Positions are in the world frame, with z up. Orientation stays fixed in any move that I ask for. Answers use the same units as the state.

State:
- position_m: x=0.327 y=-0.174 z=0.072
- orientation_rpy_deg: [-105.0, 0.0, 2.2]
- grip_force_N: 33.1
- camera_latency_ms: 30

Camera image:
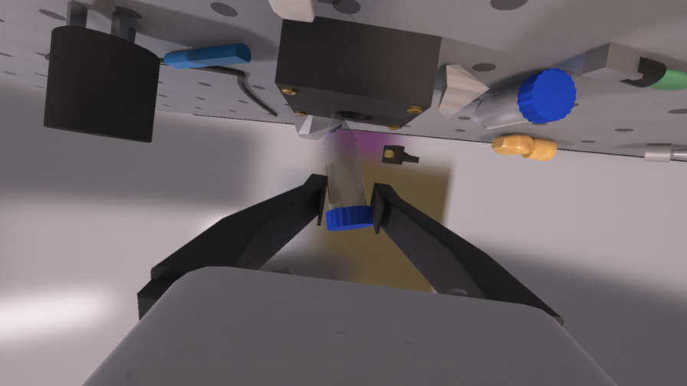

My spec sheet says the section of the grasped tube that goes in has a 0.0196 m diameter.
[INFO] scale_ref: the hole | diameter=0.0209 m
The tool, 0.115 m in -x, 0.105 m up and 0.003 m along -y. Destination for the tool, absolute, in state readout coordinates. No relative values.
x=0.212 y=-0.177 z=0.177
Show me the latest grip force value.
33.1 N
